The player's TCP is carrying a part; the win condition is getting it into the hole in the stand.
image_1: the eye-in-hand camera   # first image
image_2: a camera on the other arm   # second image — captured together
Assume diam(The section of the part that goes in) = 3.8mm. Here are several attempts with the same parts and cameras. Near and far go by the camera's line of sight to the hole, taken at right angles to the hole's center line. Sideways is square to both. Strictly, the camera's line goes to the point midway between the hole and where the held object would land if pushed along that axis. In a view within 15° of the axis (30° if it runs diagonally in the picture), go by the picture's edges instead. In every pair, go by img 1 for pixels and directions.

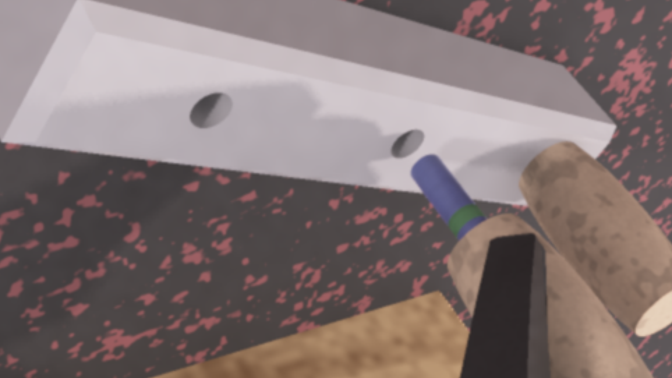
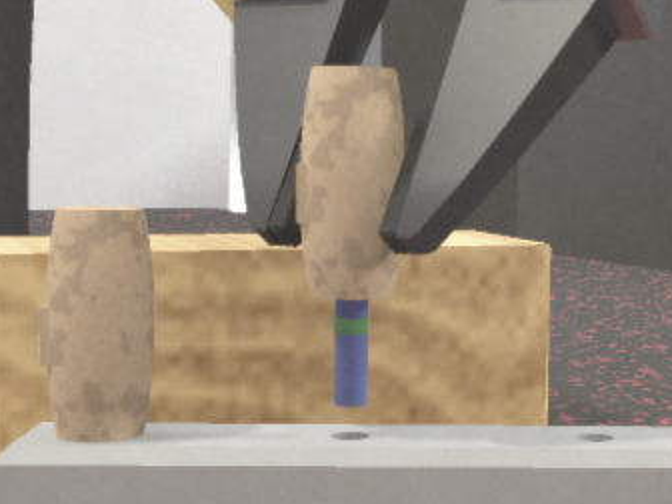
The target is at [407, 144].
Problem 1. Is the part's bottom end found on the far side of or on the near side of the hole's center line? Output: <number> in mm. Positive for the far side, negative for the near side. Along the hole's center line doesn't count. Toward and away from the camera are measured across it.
0.0
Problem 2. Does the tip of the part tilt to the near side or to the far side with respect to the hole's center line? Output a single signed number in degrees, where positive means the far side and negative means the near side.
0
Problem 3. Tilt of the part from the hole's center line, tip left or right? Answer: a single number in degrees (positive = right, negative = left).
0
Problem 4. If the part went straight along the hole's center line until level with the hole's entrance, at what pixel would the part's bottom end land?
[407, 144]
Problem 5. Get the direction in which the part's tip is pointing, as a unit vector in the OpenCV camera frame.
[-0.53, -0.72, 0.45]

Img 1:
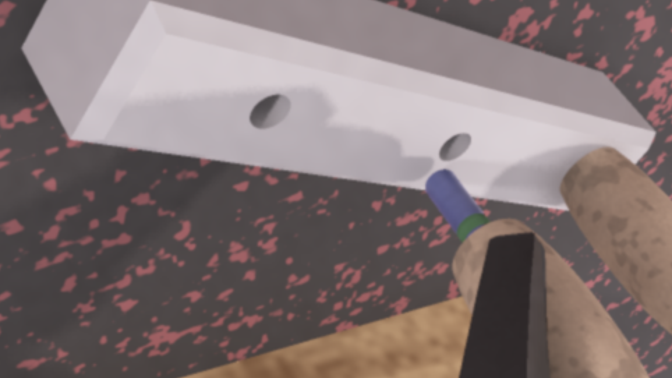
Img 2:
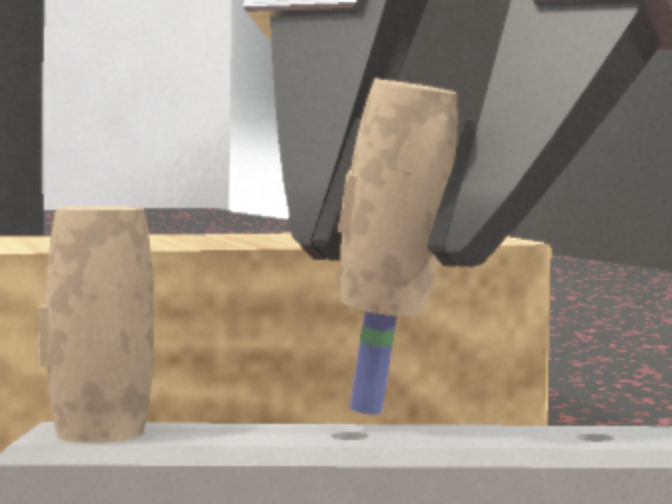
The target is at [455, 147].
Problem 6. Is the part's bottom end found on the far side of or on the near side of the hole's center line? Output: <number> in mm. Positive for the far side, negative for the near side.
+0.2
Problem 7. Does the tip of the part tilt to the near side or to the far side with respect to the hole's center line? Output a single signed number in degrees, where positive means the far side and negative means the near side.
+9
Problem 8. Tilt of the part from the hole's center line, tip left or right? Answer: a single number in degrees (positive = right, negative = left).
0
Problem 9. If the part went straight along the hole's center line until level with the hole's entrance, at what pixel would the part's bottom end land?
[429, 167]
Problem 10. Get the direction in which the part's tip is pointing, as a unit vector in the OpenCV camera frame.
[-0.45, -0.66, 0.60]

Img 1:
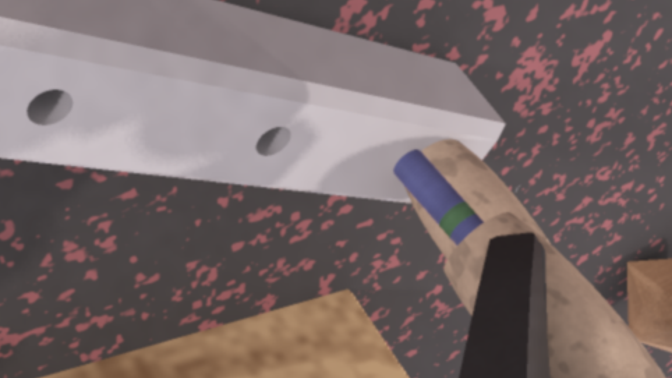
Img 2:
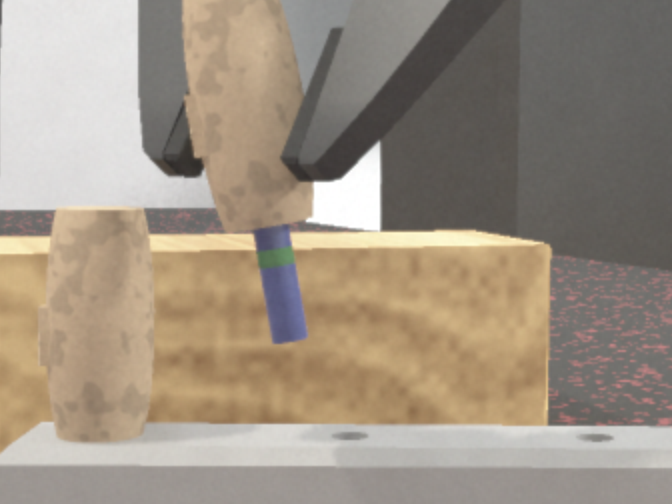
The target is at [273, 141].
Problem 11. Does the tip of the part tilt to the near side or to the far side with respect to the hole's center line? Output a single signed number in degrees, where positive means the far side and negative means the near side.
-9
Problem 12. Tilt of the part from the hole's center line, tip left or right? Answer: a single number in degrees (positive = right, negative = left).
-4
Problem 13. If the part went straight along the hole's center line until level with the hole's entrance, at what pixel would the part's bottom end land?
[351, 88]
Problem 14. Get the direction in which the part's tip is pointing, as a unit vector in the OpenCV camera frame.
[-0.62, -0.72, 0.30]

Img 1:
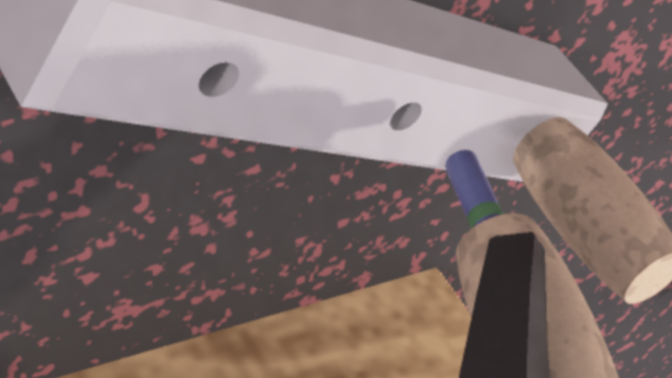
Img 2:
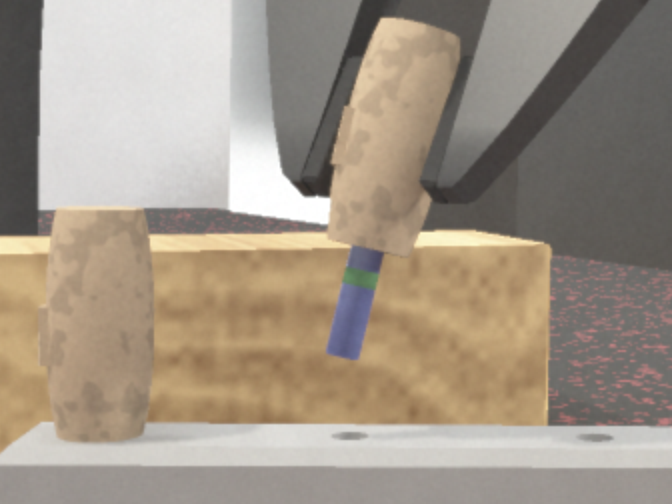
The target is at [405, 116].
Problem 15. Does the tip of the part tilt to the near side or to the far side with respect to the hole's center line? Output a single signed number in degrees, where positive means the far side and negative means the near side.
+9
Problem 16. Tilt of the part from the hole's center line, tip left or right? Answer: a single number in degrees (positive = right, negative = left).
+11
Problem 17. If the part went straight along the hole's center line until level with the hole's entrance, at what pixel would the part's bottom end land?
[418, 107]
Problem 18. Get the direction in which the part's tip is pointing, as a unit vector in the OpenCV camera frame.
[-0.31, -0.77, 0.56]

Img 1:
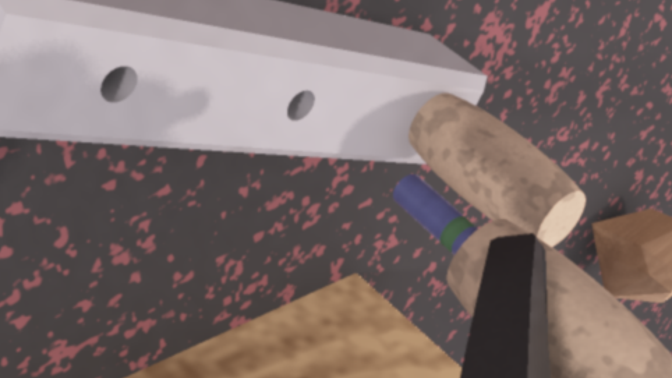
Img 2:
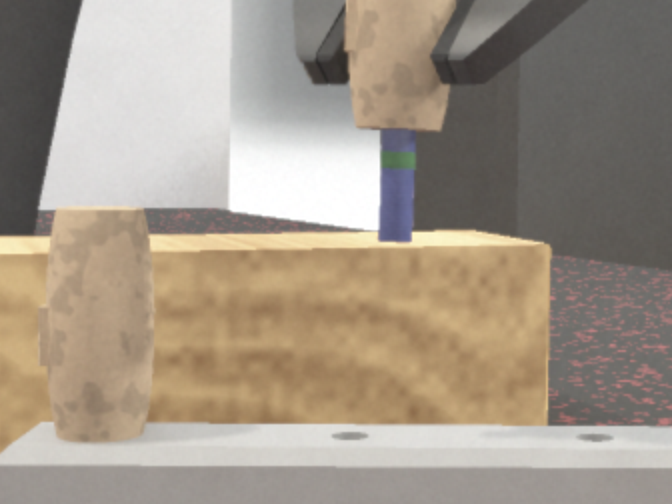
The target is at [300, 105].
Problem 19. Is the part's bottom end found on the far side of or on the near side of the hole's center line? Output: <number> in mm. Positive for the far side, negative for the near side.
-5.4
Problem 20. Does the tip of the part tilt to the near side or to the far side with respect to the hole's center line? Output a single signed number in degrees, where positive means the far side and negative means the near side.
0
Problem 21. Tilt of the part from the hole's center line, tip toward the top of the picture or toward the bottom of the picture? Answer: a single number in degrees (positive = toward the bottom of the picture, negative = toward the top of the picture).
-2
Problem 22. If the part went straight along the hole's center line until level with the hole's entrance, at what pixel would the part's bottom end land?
[281, 85]
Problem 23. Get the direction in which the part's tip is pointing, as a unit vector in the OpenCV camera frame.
[-0.65, -0.61, 0.45]

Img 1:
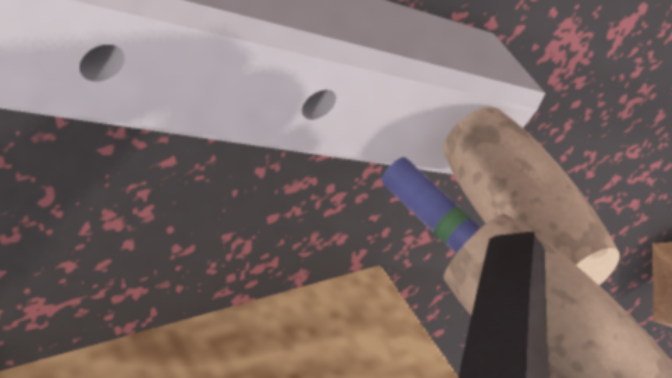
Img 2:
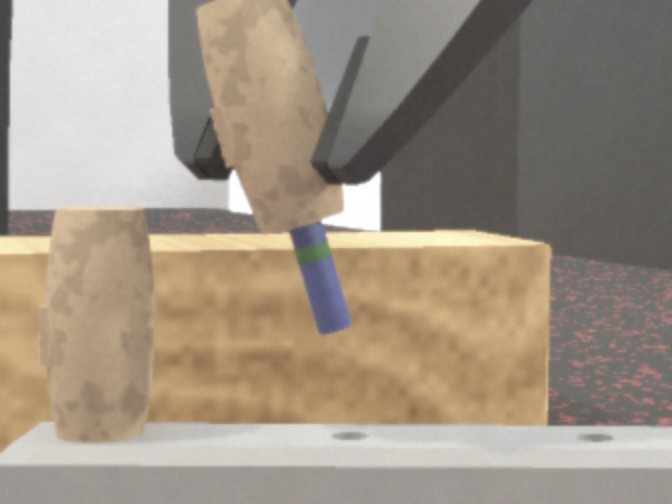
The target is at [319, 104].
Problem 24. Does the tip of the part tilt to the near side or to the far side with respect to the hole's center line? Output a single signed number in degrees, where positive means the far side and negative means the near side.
-13
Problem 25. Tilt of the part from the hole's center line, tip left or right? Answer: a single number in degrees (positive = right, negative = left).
-10
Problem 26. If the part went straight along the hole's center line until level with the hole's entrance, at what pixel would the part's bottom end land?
[337, 94]
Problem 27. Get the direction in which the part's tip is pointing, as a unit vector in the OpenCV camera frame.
[-0.70, -0.67, 0.23]
